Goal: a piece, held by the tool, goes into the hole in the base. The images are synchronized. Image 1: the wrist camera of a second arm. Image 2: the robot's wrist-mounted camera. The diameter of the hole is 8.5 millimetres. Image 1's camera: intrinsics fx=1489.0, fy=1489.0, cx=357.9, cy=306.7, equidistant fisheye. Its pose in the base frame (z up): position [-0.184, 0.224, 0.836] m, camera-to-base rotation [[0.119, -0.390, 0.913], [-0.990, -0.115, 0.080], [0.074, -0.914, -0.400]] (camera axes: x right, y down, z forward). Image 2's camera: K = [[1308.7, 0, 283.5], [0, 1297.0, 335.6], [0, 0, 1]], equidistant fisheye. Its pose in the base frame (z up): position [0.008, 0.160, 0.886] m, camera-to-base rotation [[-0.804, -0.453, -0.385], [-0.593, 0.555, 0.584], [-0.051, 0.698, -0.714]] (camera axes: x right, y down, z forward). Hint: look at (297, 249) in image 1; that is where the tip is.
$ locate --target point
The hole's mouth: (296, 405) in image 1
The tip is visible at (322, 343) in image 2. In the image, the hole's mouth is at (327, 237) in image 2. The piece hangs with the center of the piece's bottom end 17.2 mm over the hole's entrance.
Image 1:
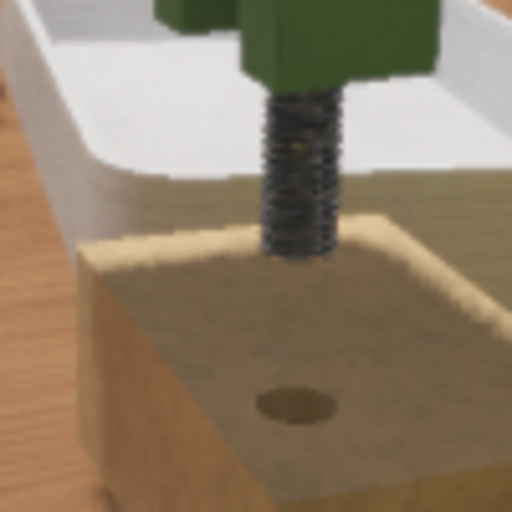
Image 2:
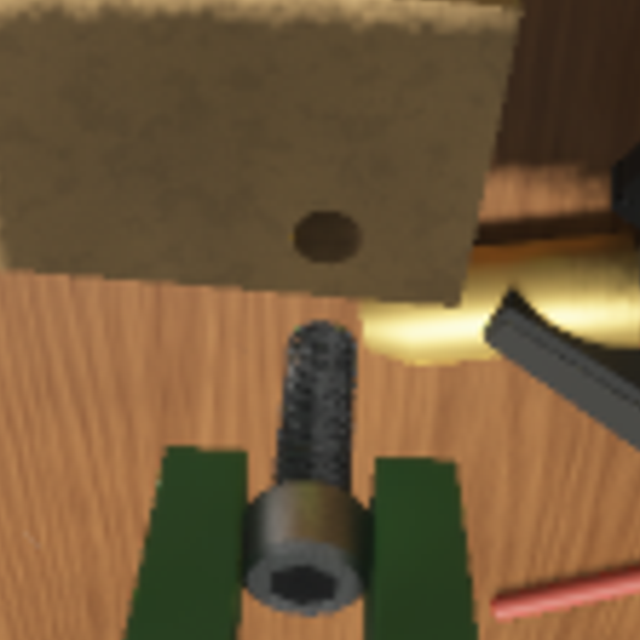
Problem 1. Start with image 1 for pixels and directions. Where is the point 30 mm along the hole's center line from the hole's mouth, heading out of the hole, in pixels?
(315, 122)
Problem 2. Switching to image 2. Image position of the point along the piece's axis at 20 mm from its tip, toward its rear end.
(311, 485)
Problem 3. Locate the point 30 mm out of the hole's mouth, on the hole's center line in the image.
(319, 424)
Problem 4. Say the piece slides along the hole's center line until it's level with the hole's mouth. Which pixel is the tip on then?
(327, 243)
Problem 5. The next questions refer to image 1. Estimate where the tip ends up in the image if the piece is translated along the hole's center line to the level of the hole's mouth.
(288, 406)
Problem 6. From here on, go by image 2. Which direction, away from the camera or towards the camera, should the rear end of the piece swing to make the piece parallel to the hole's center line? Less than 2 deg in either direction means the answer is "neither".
neither
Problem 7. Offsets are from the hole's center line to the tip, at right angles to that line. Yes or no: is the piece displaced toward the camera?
No
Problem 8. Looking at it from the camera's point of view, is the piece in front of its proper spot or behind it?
behind
